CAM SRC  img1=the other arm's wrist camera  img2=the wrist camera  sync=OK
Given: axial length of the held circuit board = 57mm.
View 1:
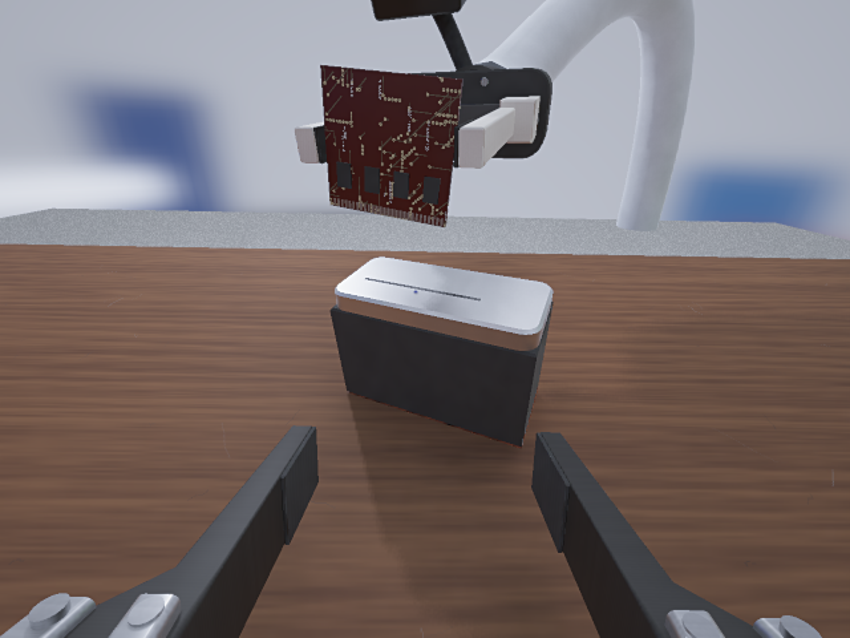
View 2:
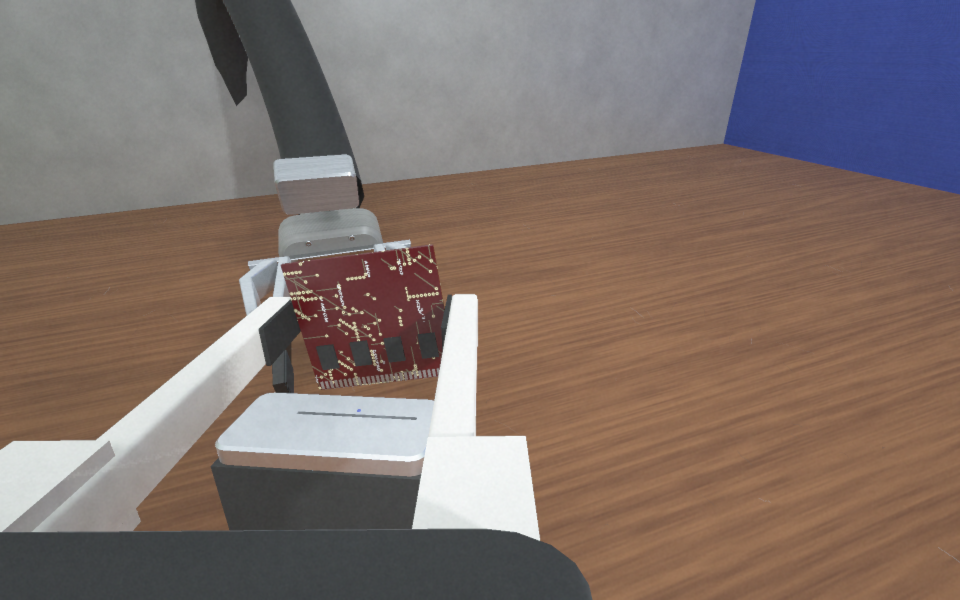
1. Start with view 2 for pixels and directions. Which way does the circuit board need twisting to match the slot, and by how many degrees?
Clockwise, 6°
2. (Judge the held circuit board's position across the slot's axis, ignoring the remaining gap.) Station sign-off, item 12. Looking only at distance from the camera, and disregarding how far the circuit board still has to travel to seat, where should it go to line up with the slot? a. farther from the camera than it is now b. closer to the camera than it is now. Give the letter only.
a
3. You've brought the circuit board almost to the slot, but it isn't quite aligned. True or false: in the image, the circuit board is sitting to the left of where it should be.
False
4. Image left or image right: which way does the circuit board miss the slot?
Image right
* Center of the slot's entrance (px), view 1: (419, 288)
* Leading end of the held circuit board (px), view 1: (386, 215)
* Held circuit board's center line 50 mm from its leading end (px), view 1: (388, 91)
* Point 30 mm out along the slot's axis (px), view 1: (416, 225)
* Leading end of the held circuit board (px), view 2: (387, 381)
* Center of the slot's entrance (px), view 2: (356, 415)
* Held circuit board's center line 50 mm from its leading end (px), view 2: (360, 270)
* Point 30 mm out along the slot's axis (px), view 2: (348, 360)
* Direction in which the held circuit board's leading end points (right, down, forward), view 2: [0.13, 0.92, 0.37]
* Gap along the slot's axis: 28.1 mm
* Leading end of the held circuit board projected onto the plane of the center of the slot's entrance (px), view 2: (393, 435)
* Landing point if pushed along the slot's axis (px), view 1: (391, 269)
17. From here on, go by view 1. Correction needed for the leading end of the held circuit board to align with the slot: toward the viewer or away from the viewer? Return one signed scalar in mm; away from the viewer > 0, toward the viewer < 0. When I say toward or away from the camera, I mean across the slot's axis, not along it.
-22.2
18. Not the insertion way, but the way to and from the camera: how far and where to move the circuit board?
22.2 mm closer to the camera
